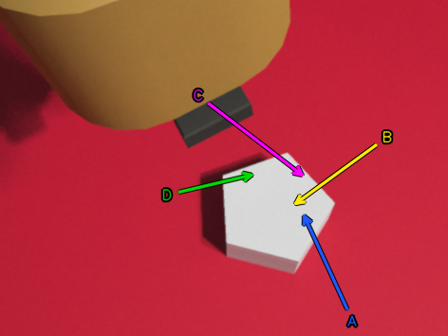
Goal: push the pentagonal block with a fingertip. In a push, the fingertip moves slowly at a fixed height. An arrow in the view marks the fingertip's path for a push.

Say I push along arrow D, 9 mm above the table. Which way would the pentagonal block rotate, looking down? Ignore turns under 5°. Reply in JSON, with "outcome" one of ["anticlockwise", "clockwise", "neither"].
{"outcome": "clockwise"}
